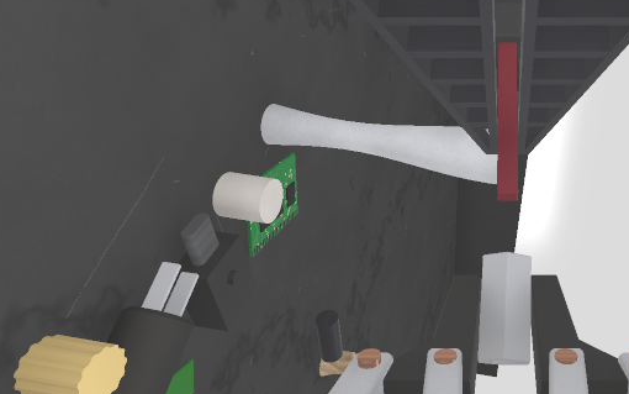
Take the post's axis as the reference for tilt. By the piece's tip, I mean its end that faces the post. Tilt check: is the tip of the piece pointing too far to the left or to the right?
right
